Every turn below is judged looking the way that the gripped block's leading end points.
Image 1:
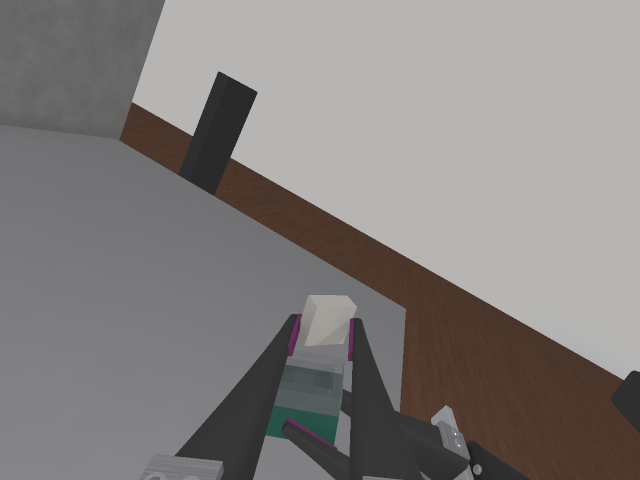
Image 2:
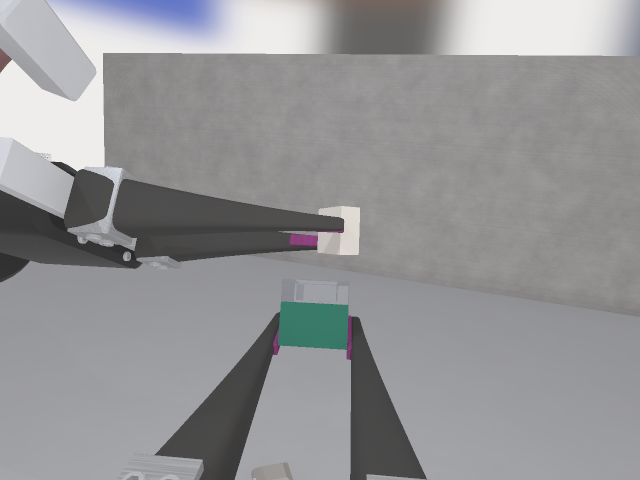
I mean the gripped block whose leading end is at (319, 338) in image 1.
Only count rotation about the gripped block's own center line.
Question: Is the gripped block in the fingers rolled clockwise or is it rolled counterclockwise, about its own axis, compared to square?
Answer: Counterclockwise

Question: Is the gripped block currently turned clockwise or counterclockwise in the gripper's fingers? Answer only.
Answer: Counterclockwise
